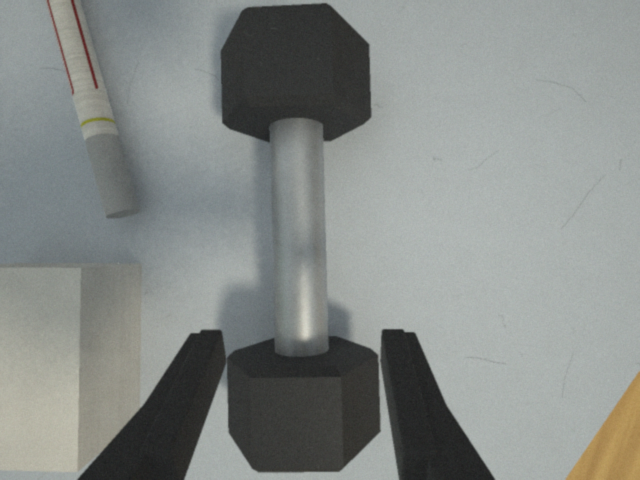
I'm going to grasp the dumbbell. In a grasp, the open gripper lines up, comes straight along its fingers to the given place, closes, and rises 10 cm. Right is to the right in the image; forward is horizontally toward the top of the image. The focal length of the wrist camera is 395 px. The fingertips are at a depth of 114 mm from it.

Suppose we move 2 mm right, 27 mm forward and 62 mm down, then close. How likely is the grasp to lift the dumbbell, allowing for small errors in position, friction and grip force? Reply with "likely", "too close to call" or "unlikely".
too close to call

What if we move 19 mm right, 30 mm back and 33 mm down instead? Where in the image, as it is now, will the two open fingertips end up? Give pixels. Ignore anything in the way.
(301, 407) and (424, 407)

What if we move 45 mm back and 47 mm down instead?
(256, 427) and (367, 428)

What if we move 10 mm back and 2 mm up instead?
(222, 381) and (381, 381)

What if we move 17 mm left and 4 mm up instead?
(163, 348) and (322, 348)

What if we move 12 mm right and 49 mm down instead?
(285, 317) and (395, 316)

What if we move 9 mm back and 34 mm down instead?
(249, 349) and (370, 349)

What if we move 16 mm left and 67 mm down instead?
(232, 309) and (329, 309)
